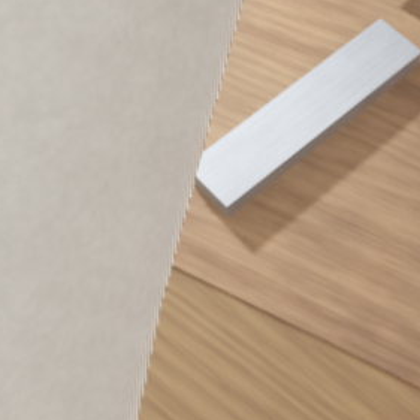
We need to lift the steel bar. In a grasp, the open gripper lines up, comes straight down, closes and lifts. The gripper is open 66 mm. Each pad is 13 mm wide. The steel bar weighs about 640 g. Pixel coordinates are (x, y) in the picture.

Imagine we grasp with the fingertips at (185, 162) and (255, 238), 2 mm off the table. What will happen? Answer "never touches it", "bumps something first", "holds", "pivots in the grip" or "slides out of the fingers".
pivots in the grip
